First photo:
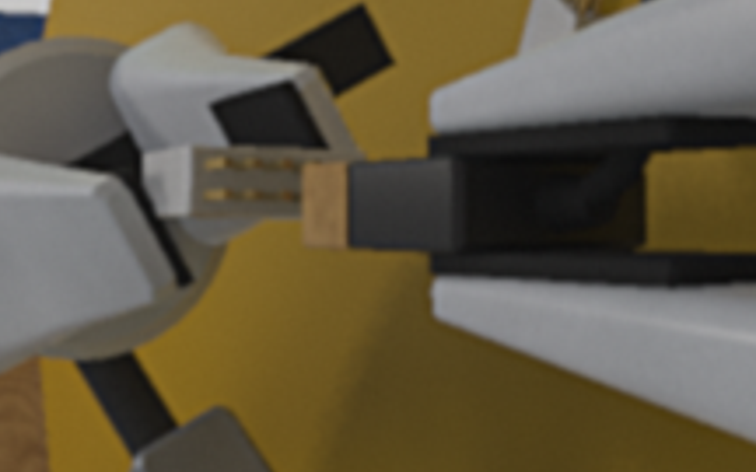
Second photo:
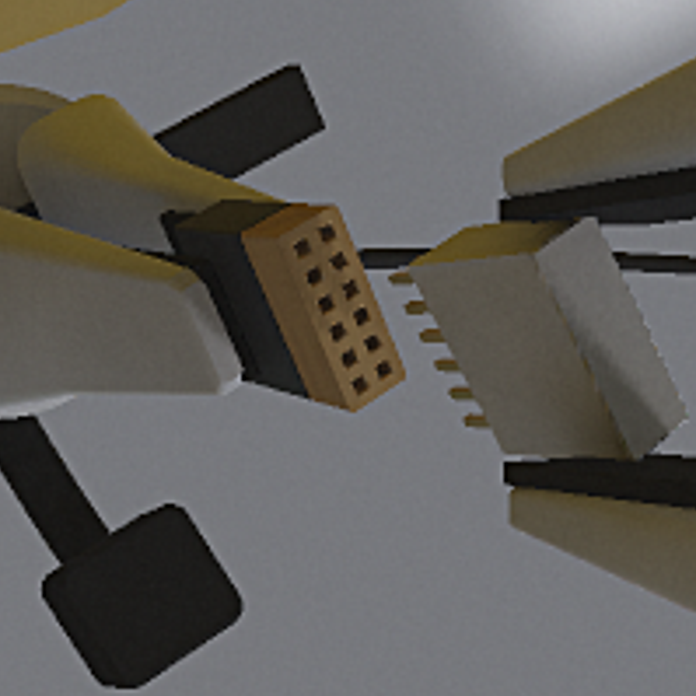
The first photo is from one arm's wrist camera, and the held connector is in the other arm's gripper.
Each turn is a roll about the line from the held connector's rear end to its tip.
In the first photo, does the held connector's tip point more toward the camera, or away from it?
toward

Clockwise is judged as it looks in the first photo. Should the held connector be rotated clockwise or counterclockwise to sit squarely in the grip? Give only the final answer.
counterclockwise

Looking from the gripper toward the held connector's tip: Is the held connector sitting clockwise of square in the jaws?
no
